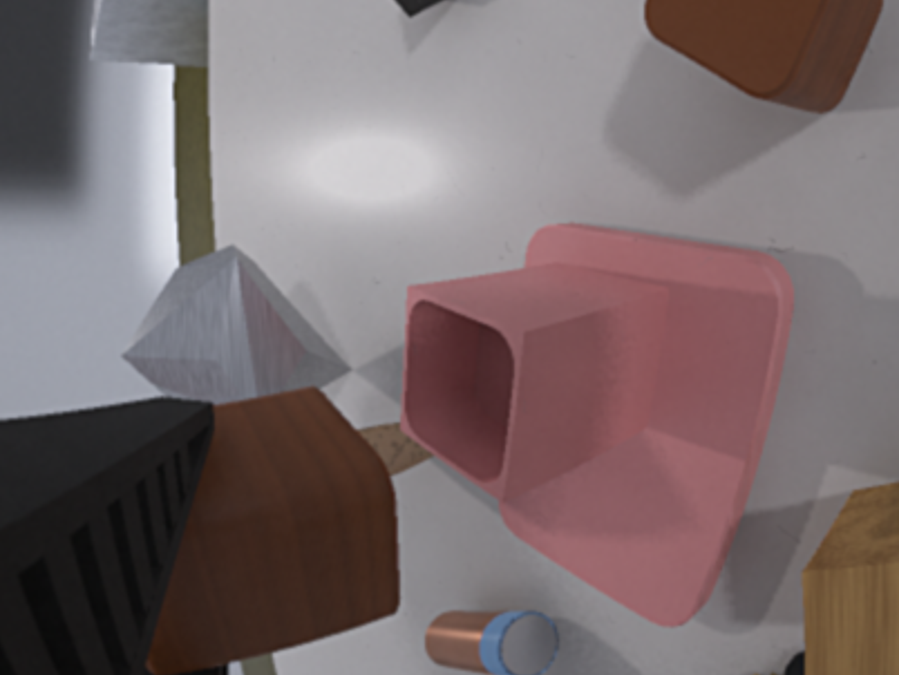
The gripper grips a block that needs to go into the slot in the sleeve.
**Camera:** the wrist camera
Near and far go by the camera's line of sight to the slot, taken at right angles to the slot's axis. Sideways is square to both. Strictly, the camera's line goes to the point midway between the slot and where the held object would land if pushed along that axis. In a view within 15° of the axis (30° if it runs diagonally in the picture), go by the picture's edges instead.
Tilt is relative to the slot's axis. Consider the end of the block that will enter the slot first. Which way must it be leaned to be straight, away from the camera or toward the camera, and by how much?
Away from the camera, 7°
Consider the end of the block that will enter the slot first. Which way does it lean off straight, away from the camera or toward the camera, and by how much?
Toward the camera, 7°
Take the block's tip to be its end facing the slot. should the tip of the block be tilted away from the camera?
yes
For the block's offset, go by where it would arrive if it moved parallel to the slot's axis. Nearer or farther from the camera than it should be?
nearer
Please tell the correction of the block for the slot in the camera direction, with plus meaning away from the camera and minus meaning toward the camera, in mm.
+8.5 mm
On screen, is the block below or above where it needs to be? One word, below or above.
below
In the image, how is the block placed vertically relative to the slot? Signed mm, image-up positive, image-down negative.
-14.5 mm
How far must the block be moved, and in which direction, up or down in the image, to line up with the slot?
14.5 mm up
